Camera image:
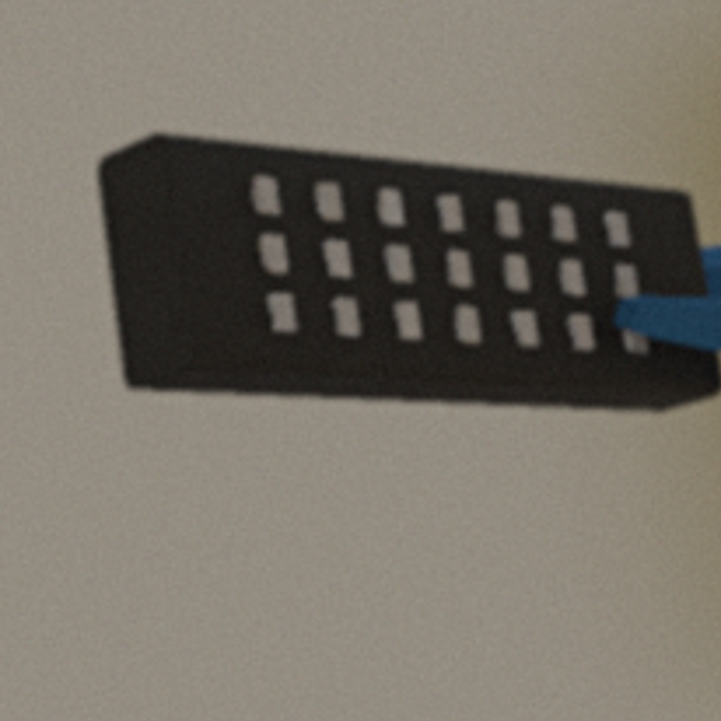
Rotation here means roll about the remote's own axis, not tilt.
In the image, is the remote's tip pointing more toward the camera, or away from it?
toward

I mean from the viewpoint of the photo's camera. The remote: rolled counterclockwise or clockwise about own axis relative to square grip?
counterclockwise
